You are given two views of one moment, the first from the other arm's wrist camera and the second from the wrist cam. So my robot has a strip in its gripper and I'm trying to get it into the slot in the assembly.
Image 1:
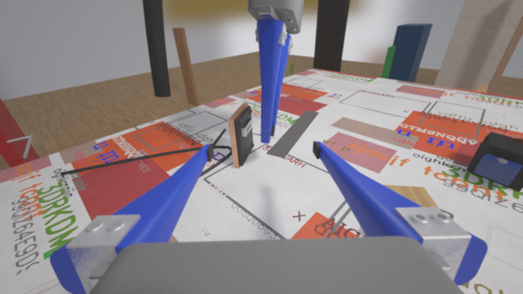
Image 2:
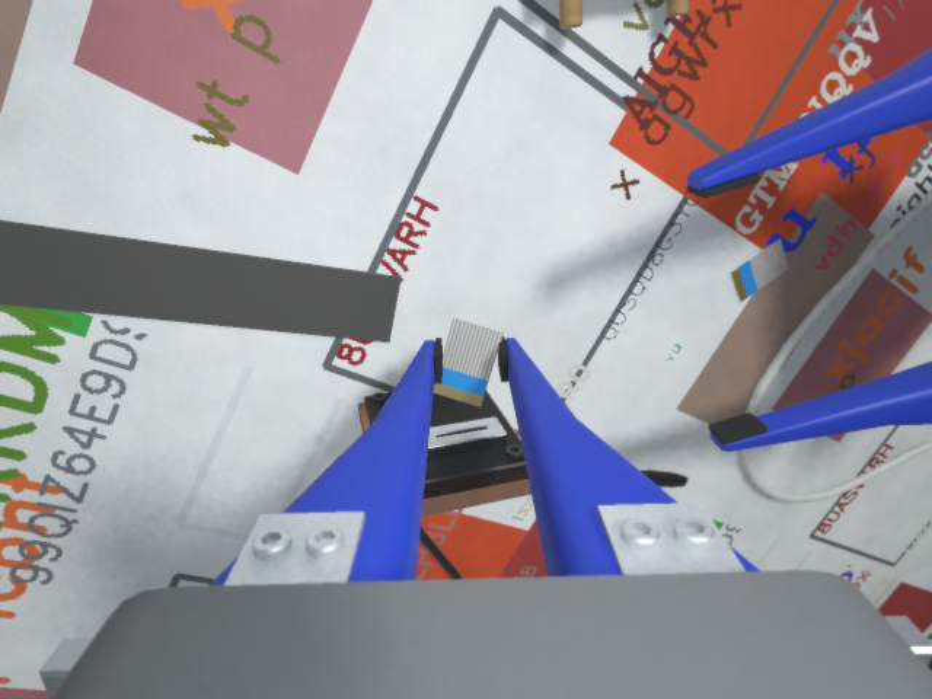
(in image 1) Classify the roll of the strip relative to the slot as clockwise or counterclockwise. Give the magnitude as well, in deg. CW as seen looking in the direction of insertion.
Clockwise, 24°
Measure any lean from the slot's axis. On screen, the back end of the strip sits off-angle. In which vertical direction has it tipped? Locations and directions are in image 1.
Down
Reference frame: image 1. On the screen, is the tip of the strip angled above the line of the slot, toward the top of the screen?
Yes
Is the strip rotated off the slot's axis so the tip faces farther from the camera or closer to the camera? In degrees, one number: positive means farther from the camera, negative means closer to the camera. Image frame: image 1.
15
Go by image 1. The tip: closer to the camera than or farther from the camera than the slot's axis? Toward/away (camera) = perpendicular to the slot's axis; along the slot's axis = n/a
Farther
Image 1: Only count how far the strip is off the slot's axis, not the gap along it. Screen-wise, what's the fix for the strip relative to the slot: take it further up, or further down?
Take it further up on the screen.
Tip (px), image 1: (256, 133)
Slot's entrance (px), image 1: (249, 127)
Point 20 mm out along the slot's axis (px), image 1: (265, 128)
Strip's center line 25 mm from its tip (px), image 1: (274, 138)
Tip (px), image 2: (456, 399)
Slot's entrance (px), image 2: (462, 431)
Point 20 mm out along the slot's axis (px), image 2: (461, 379)
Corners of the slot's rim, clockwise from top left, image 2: (435, 434), (486, 425), (488, 428), (436, 437)
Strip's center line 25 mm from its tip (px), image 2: (476, 332)
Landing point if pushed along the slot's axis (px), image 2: (456, 420)
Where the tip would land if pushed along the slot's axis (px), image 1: (249, 132)
